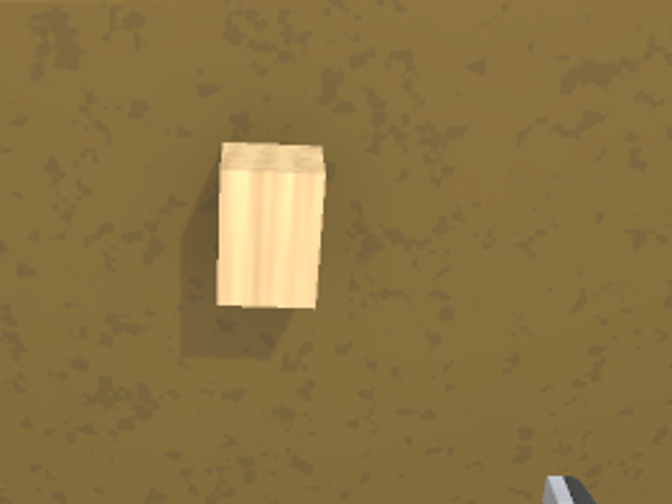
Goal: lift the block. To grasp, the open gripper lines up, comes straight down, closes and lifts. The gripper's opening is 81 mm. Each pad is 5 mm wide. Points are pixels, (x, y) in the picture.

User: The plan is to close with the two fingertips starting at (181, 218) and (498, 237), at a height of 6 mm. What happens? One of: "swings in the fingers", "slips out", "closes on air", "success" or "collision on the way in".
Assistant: success
